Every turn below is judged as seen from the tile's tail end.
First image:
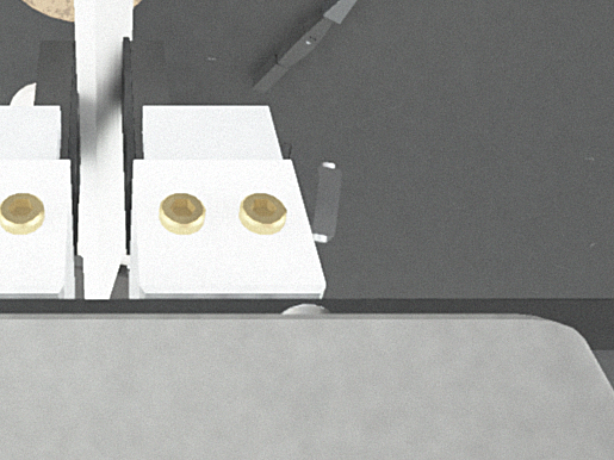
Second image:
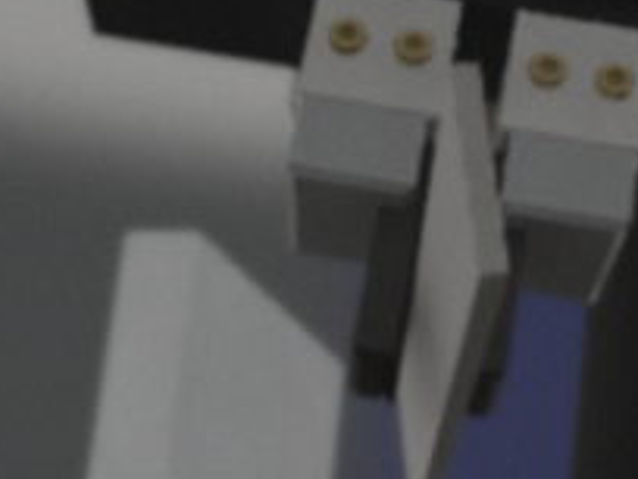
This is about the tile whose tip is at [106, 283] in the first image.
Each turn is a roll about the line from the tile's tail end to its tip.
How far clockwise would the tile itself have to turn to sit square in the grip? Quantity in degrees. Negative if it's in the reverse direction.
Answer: -16
